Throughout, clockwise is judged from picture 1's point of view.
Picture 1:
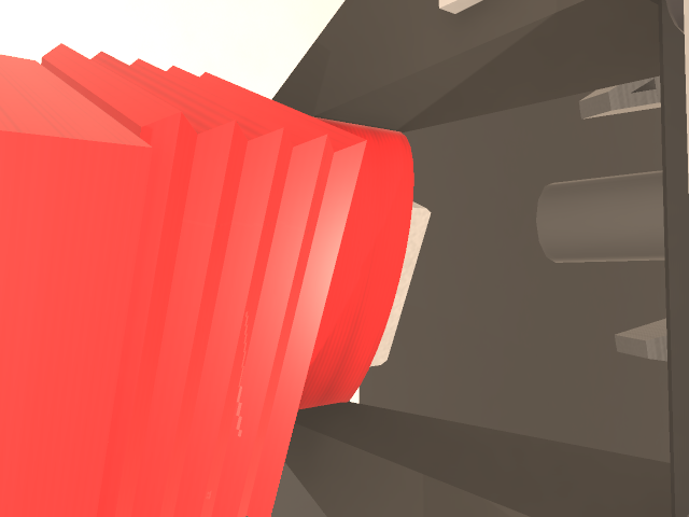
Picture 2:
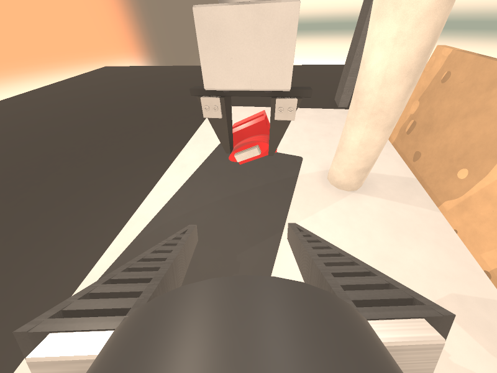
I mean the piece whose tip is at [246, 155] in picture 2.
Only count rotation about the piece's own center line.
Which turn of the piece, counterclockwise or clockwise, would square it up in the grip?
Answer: counterclockwise

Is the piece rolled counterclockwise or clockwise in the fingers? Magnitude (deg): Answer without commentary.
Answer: 24 deg clockwise
